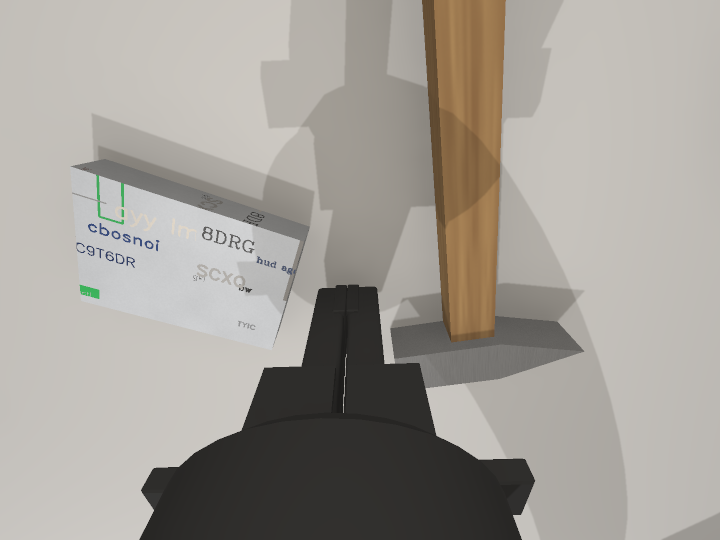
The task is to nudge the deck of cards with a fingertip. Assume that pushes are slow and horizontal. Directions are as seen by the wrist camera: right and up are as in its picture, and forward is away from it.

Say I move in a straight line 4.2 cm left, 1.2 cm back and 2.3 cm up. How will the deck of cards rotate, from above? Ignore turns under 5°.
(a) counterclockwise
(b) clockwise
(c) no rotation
a

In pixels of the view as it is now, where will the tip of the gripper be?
(255, 258)

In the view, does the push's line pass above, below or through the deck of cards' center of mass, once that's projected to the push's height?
Above it
